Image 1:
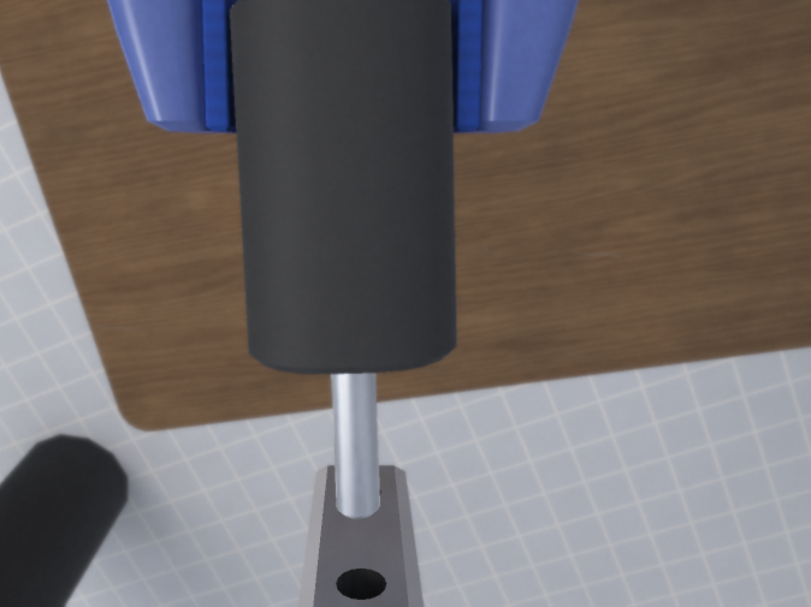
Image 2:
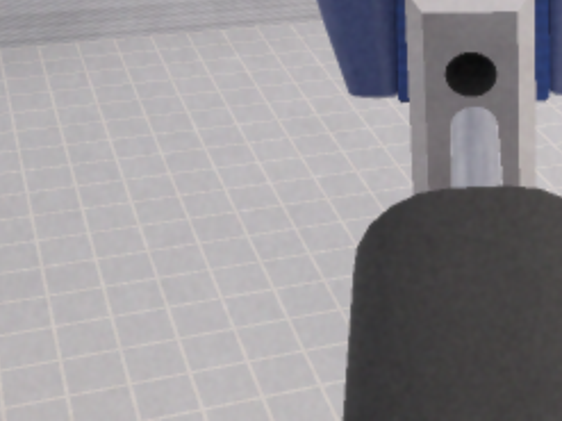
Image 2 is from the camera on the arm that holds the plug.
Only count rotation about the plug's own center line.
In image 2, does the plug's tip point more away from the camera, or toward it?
away
